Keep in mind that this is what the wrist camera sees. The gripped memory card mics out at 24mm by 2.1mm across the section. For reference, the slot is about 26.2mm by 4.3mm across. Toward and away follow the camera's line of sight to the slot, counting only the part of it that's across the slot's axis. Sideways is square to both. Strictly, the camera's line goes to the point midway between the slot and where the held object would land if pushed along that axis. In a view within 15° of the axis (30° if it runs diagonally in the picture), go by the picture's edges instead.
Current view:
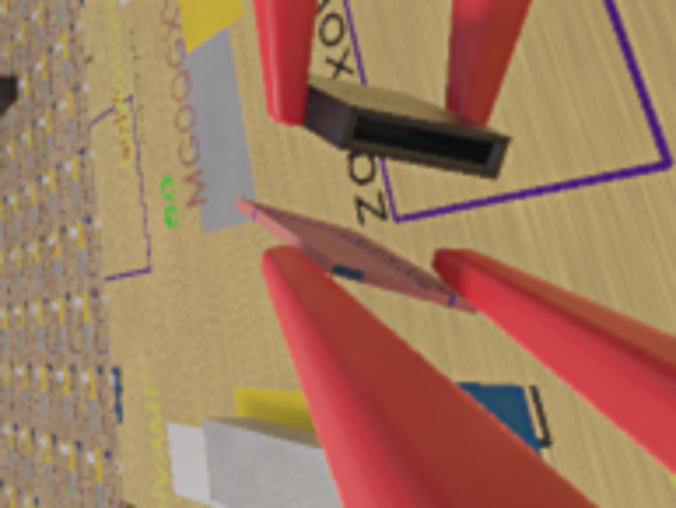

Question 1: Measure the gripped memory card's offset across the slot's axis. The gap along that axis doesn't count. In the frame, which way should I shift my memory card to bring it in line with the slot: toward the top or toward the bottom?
top
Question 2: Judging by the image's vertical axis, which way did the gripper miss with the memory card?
Down
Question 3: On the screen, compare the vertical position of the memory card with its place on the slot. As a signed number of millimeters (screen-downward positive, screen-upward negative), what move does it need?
-25 mm
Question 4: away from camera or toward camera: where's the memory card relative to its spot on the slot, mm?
toward camera, 11 mm
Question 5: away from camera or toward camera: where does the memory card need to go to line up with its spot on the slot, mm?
away from camera, 11 mm
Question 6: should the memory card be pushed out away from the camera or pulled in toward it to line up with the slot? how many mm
pushed out away from the camera, 11 mm
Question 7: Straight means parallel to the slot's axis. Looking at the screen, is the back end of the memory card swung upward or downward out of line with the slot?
upward
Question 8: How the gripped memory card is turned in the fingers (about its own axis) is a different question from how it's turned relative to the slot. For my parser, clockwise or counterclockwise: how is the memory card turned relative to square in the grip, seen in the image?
clockwise
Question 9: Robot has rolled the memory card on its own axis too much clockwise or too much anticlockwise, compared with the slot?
clockwise
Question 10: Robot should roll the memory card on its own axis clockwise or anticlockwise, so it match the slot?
anticlockwise
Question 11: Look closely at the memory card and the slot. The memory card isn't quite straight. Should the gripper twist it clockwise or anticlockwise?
anticlockwise
